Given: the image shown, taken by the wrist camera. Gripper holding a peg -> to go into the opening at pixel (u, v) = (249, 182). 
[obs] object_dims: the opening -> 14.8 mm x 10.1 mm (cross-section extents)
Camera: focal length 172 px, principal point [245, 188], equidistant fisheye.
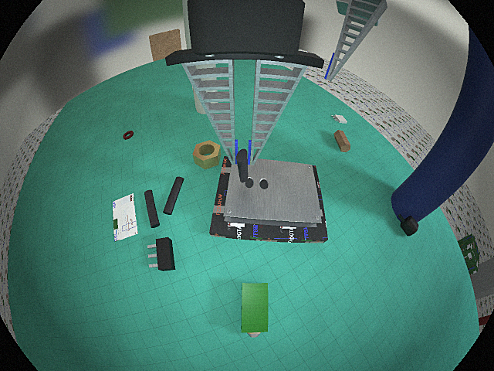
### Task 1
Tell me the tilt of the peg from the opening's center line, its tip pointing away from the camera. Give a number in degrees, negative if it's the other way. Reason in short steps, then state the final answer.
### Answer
If it were straight, the peg would be seen about 37° from end-on
It's seen about 19° from end-on
Its top leans 37 - 19 = 18° closer to the camera, so its tip points farther from the camera
Final answer: 18
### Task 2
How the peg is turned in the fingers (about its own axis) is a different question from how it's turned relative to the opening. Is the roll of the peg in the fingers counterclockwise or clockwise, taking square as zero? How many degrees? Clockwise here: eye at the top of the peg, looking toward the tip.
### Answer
Clockwise, 23 degrees
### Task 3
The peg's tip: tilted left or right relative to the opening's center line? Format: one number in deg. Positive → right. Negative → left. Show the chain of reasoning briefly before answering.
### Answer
Tip at [243, 177]
50 mm back along its center line: [242, 158]
If it were straight, that would be at [246, 144]
The difference has a component of 2.4 px left
At about 1.13 px/mm, that's 2.4 / 1.13 = 2.1 mm
Its top leans asin(2.1 / 50) = 2° that way, so its tip points right
Final answer: 2
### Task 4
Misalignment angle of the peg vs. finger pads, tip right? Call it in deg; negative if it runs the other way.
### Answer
2
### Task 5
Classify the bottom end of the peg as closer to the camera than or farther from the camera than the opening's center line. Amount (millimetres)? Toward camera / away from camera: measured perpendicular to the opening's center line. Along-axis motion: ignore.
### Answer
Closer, 2.8 mm
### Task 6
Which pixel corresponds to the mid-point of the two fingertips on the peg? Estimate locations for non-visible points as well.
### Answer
[242, 163]
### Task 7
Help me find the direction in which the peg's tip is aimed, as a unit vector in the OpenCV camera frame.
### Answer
[0.02, 0.27, 0.96]
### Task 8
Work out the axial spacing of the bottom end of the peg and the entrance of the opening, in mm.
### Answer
12.5 mm
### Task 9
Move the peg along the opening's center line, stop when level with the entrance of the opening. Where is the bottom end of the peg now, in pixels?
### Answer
[243, 183]
